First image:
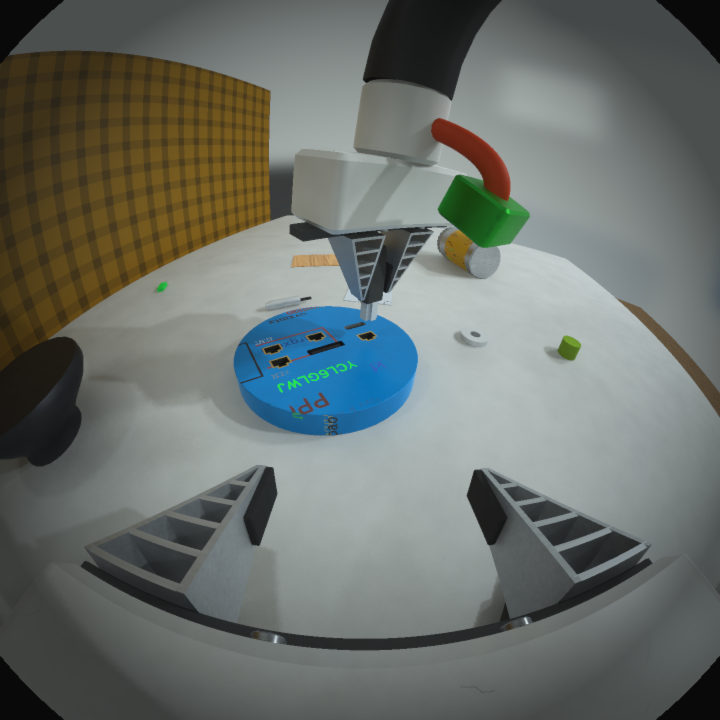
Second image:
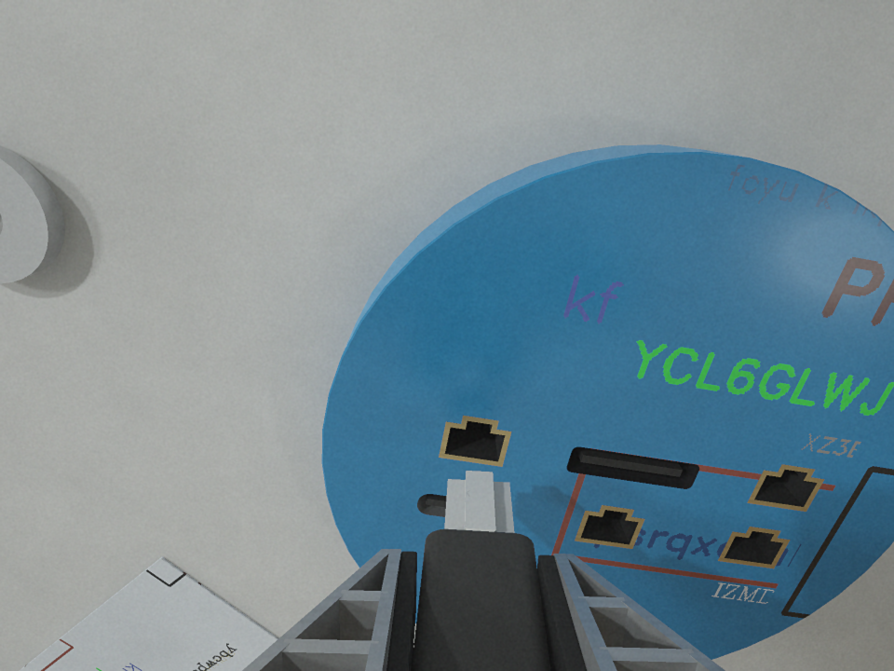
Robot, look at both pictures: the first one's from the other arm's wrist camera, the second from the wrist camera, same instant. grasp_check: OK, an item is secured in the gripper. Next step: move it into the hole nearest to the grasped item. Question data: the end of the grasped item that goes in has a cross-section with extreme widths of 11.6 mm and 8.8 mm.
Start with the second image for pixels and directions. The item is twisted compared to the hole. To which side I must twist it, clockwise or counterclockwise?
Clockwise

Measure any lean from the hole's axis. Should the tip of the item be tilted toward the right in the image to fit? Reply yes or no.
no
